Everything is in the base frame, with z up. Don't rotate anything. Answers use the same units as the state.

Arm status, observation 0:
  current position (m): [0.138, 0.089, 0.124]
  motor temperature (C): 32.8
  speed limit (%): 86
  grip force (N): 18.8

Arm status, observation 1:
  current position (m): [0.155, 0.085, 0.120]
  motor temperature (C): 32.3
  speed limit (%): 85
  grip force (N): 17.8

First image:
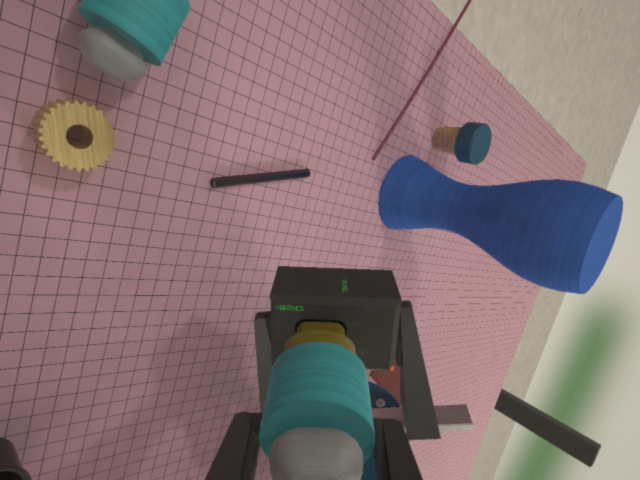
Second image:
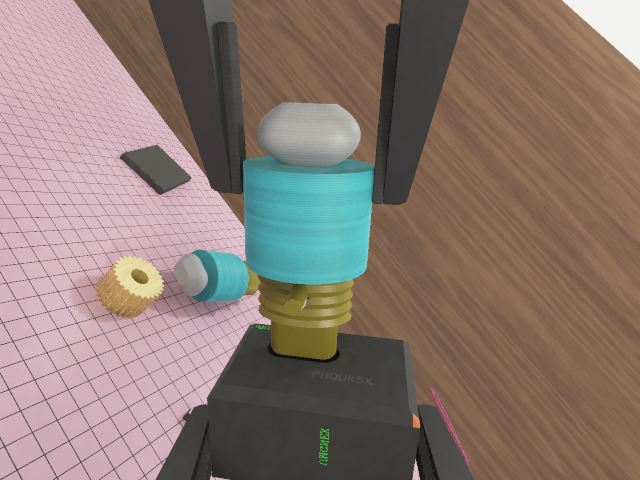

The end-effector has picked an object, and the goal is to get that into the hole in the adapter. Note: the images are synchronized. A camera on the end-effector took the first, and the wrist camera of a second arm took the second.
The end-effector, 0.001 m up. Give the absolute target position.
[0.155, 0.085, 0.121]
